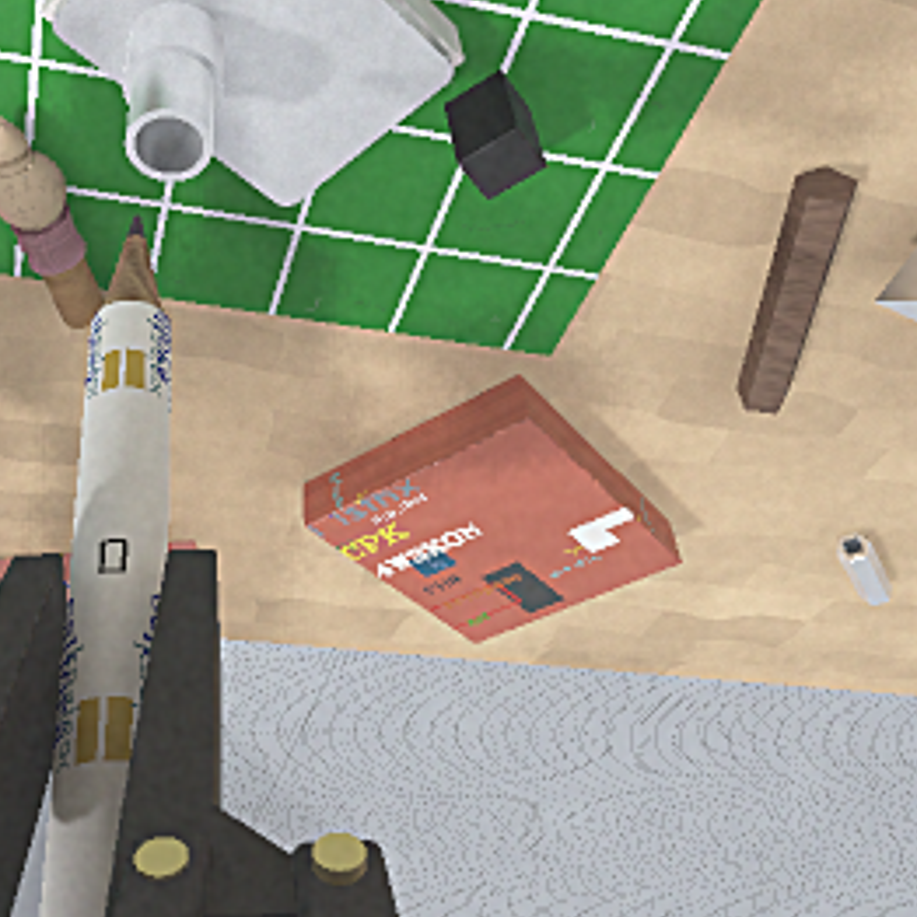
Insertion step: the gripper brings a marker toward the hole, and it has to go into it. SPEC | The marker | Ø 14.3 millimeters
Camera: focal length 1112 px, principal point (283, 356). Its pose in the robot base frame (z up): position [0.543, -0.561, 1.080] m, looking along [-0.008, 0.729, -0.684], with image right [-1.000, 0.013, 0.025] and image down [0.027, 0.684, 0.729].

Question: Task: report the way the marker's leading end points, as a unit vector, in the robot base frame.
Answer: [0.03, 0.00, -1.00]
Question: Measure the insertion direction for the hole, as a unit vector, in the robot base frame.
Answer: [0.00, 0.00, -1.00]
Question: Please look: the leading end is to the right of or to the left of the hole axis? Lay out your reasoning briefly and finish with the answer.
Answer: Leading end at (137, 217), hole at (169, 146)
Gap along the axis ≈ 26.4 mm
Pushed straight in, it lands at (145, 138)
Its miss has a component of 24.5 px to the left
Scale that way ≈ 4.72 px/mm
Offset = 24.5 / 4.72 = 5.2 mm
Answer: left
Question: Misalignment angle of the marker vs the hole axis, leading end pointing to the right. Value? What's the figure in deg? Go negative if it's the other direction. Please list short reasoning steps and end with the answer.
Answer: Leading end at (137, 217)
50 mm back along its center line: (127, 410)
If it were straight, that would be at (117, 411)
The difference has a component of 9.6 px to the right
At about 6.09 px/mm, that's 9.6 / 6.09 = 1.6 mm
Its tail end leans asin(1.6 / 50) = 2° that way, so its leading end points to the left
Answer: -2
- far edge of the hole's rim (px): (166, 173)
